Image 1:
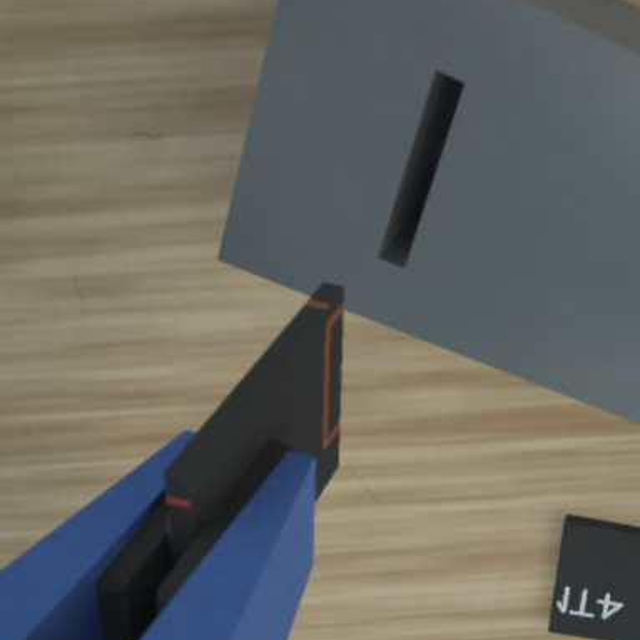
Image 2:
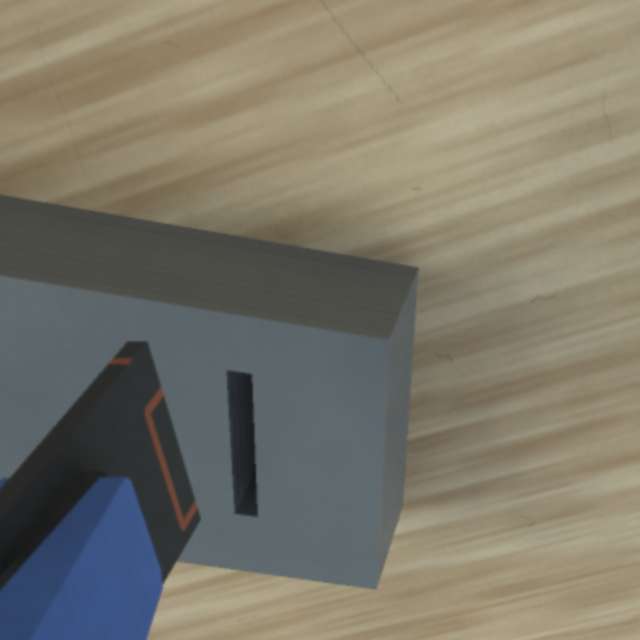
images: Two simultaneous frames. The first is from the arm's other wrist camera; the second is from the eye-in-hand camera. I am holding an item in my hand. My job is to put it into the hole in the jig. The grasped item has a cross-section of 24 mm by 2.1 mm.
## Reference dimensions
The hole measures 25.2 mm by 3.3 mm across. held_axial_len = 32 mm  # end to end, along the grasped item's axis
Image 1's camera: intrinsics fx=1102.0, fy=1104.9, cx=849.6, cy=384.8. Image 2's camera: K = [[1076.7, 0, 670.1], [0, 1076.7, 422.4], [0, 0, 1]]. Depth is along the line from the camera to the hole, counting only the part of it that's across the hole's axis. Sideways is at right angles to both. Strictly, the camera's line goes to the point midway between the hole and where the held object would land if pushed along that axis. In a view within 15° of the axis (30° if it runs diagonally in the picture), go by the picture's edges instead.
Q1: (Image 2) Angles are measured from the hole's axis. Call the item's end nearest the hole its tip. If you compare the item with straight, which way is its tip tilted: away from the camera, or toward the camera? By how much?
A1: Away from the camera, 3 degrees

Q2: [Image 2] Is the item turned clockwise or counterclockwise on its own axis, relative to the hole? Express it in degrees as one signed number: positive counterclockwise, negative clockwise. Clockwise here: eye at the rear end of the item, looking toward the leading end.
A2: +11

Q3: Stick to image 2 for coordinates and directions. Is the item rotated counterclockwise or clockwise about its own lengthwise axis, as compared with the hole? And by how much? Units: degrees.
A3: 11° counterclockwise

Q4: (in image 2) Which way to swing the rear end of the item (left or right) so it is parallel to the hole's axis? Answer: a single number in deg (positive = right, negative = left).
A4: +1

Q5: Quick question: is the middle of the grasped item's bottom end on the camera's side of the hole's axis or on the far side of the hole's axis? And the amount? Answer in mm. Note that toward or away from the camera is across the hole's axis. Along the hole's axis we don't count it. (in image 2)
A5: 15.0 mm to the camera's side

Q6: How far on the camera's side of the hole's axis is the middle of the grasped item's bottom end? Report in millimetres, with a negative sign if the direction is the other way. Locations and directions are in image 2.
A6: +15.0

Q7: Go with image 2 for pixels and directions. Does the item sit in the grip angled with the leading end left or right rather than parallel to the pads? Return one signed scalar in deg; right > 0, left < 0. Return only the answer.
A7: 0
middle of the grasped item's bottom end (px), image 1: [332, 378]
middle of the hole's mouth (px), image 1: [419, 173]
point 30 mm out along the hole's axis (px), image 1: [319, 283]
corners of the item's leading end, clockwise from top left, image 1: [324, 280], [345, 285], [339, 465], [320, 461]
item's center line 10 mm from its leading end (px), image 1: [293, 432]
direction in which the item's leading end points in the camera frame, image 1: [0.00, -0.55, 0.84]
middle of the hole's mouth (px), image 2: [242, 447]
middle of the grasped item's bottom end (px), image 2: [167, 433]
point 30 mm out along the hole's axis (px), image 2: [157, 608]
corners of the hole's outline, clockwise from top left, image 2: [226, 369], [252, 373], [258, 517], [234, 513]
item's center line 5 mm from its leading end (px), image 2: [149, 459]
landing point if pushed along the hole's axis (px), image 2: [226, 340]
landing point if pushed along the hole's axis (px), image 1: [392, 298]
